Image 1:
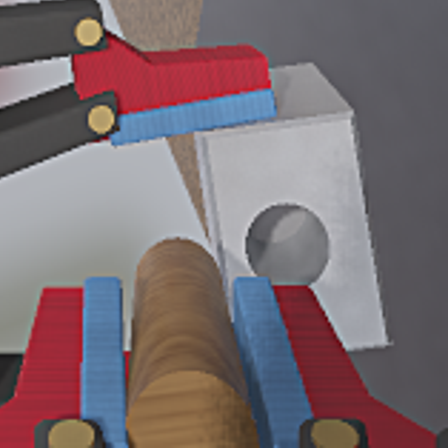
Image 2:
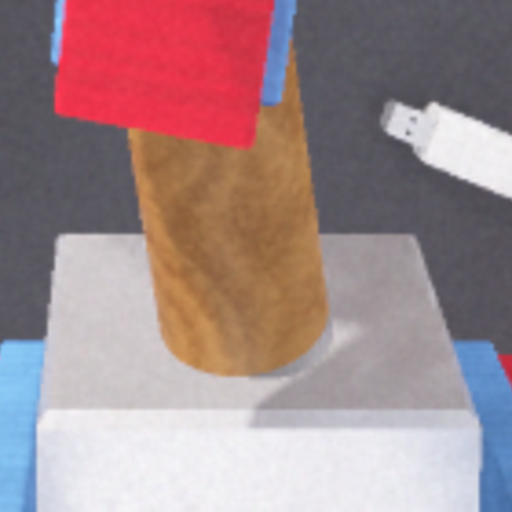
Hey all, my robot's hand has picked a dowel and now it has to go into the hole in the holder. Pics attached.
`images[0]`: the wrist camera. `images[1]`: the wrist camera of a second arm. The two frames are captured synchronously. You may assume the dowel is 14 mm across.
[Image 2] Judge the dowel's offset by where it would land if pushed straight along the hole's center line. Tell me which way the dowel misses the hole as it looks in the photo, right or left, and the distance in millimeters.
Left, 1 millimeter
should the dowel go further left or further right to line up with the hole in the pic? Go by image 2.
further right
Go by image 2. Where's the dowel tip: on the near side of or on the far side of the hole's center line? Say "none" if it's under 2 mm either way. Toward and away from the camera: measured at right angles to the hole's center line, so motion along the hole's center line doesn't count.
Near side
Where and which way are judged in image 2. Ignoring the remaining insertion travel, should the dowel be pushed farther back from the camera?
Yes.
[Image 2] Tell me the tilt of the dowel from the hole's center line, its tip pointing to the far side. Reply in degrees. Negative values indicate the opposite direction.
+1
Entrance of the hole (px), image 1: (287, 247)
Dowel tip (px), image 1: (178, 285)
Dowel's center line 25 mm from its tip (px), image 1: (182, 340)
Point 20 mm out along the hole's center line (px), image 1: (309, 300)
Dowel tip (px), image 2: (243, 312)
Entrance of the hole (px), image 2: (258, 324)
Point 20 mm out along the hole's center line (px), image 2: (260, 136)
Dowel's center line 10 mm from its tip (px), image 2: (226, 201)
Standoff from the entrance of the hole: 16 mm
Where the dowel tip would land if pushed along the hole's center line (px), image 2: (241, 487)
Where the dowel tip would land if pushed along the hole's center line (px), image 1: (173, 243)
